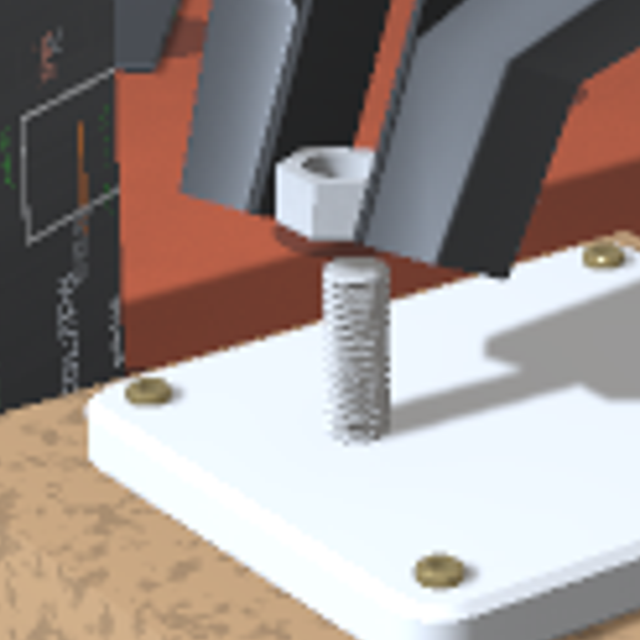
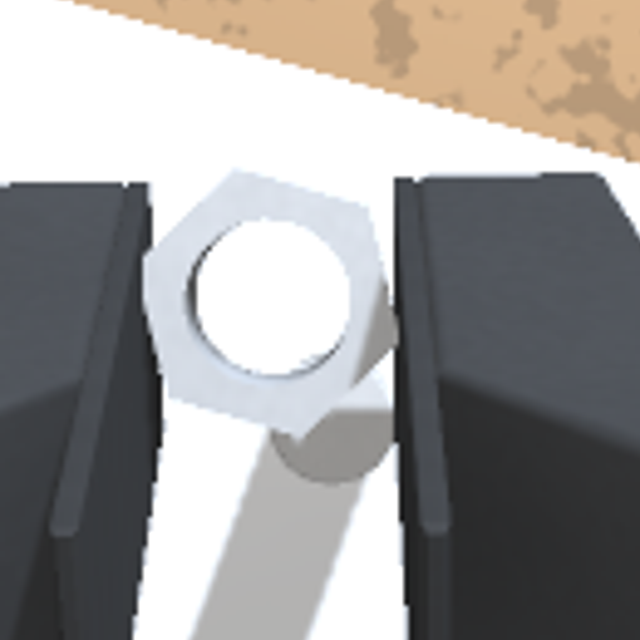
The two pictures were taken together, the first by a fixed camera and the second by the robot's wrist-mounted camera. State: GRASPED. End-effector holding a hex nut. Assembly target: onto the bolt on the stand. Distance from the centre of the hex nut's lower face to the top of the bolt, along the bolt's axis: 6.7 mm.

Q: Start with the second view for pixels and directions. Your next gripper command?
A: Swing the hex nut's back end 3.6° up in the image, pivoting on its leading end. Move the hex nut 2.5 mm right and 5.6 mm down in the image. Then slide it straight on.
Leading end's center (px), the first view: [338, 222]
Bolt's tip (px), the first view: [356, 267]
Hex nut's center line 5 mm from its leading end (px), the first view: [341, 167]
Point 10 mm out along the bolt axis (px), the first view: [355, 161]
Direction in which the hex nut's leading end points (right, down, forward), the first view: [-0.04, 0.93, 0.35]
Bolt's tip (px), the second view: [332, 421]
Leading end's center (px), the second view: [273, 296]
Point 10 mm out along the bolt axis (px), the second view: [331, 434]
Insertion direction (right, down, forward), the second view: [0.05, 0.01, 1.00]
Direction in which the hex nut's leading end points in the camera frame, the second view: [0.06, -0.05, 1.00]
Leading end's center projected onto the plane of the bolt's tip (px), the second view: [278, 297]
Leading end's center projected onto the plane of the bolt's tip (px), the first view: [339, 294]

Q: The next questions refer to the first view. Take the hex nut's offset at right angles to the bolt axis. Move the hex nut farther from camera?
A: Yes
